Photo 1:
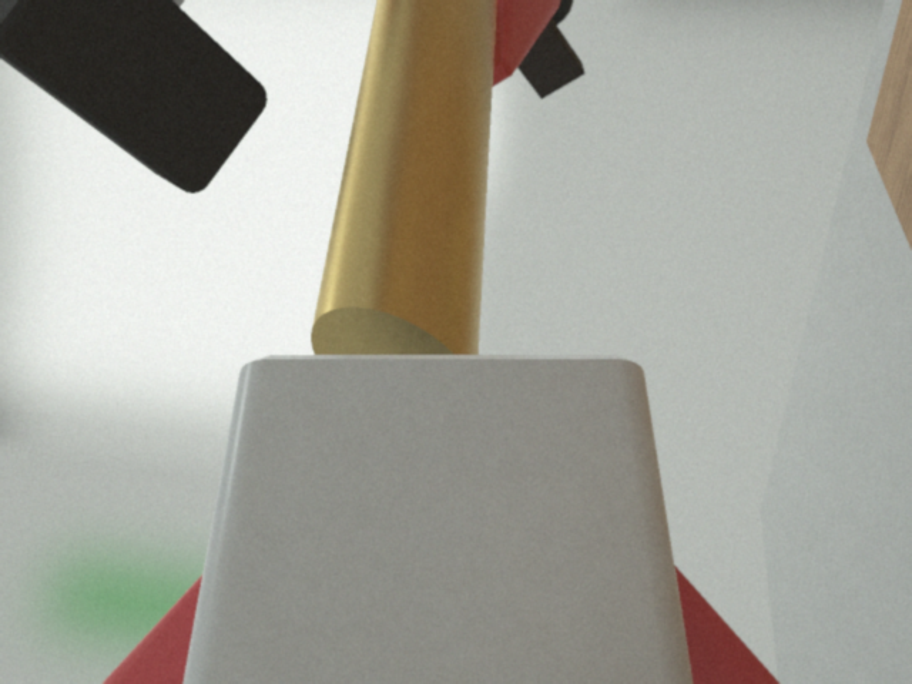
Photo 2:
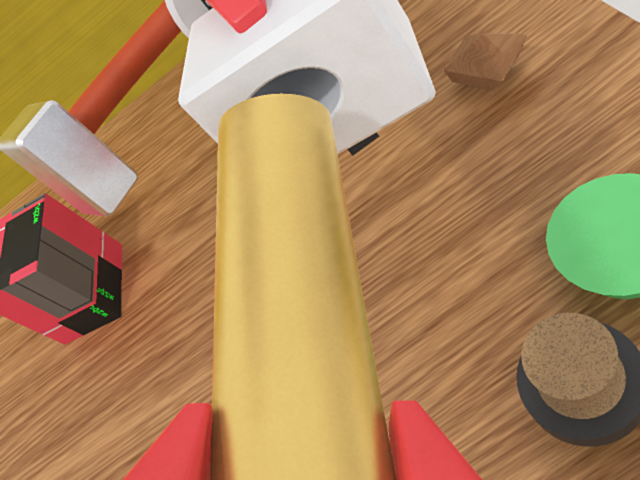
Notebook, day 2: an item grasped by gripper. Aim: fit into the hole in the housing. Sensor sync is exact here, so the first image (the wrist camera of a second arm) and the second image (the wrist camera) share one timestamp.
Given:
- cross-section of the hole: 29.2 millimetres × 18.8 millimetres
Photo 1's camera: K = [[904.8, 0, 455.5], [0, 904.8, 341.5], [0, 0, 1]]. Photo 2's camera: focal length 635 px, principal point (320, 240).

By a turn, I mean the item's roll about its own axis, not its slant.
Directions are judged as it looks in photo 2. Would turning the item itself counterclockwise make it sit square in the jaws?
No

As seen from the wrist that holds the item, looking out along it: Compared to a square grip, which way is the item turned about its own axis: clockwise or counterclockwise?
Counterclockwise

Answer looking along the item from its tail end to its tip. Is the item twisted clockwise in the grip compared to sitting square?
No
